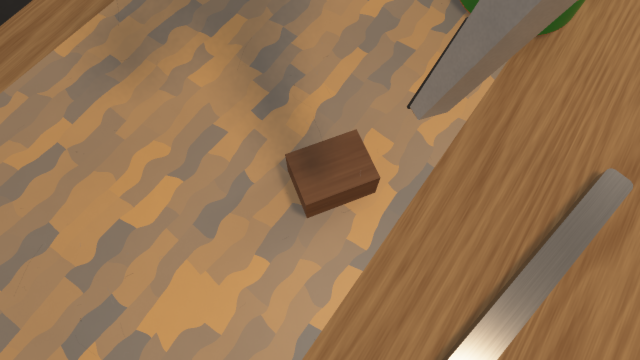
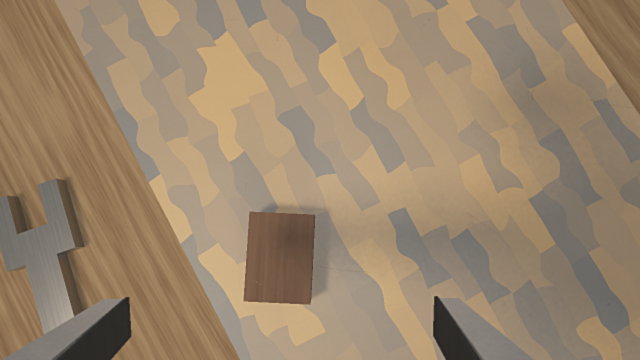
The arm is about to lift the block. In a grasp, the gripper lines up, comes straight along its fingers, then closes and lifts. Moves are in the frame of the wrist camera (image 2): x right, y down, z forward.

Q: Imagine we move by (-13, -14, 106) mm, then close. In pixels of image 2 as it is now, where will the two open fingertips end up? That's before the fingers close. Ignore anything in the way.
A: (193, 223) and (353, 223)

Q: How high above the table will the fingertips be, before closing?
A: 13 mm

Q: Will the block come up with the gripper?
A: Yes

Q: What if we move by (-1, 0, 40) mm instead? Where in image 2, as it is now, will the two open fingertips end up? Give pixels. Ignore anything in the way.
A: (175, 282) and (401, 281)
